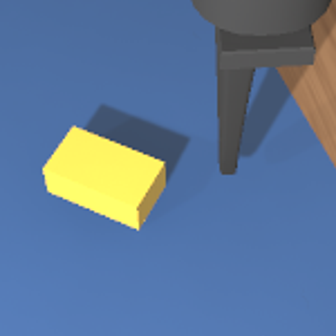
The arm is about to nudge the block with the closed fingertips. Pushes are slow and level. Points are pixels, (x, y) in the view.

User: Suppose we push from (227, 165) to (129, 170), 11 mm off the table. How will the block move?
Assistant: It slides along with almost no turn.
